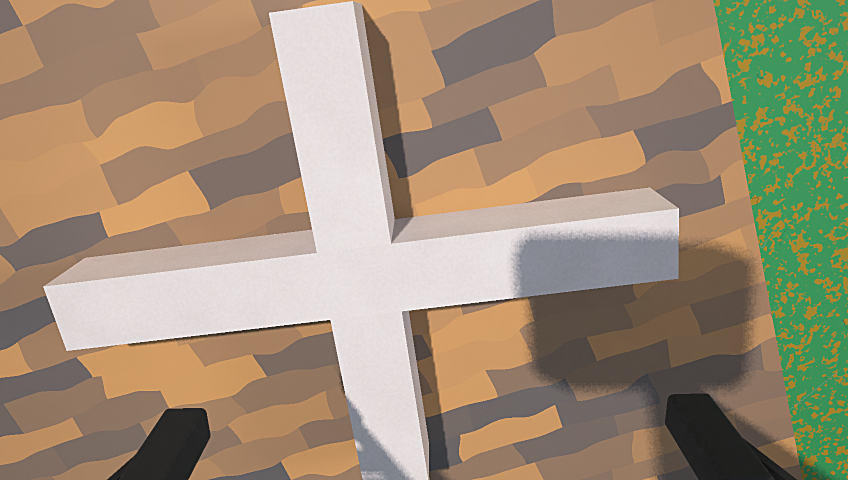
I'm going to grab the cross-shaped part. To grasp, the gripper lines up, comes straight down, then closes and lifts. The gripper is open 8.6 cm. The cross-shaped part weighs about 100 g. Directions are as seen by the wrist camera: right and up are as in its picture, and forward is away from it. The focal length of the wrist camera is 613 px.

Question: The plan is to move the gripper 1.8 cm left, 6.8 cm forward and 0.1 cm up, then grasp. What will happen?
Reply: It's held firmly, and lifts cleanly.

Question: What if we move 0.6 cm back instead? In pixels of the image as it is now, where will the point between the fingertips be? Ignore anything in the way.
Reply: [437, 425]

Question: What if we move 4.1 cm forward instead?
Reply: [433, 369]

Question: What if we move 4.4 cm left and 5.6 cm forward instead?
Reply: [273, 358]

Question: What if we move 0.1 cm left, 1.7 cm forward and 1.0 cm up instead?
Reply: [429, 349]

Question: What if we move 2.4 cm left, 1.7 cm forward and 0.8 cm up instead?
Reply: [324, 354]
